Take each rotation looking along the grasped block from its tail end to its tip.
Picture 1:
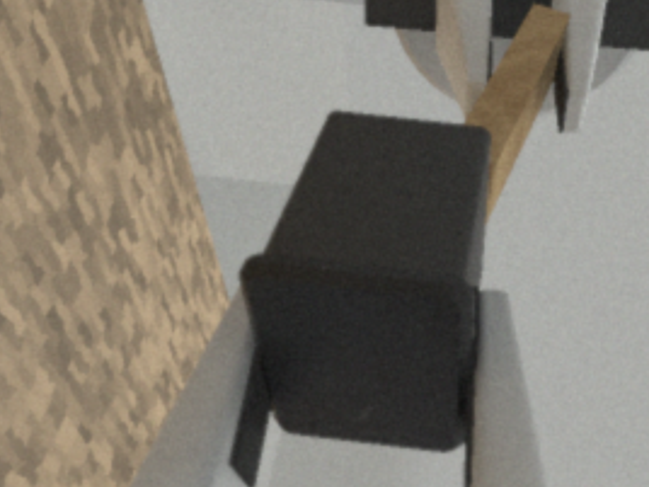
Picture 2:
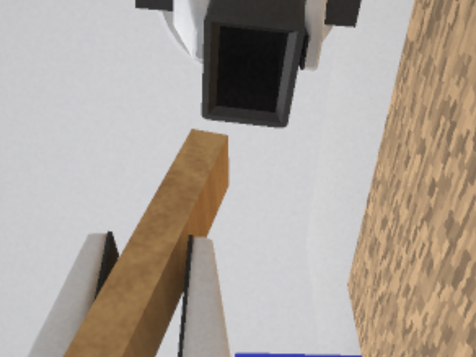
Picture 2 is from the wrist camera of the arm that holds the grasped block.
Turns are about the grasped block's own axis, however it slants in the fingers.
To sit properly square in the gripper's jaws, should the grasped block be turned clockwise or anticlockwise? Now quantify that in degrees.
3 deg clockwise
